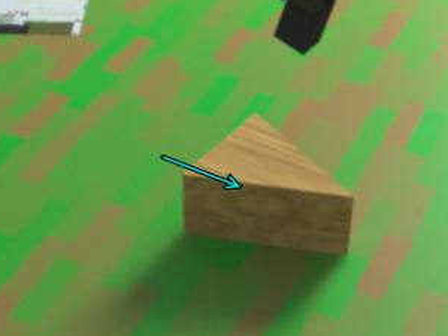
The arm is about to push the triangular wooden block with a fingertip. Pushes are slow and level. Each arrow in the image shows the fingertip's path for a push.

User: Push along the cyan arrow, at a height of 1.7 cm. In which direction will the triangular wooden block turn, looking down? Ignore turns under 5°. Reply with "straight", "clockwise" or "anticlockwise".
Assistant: straight
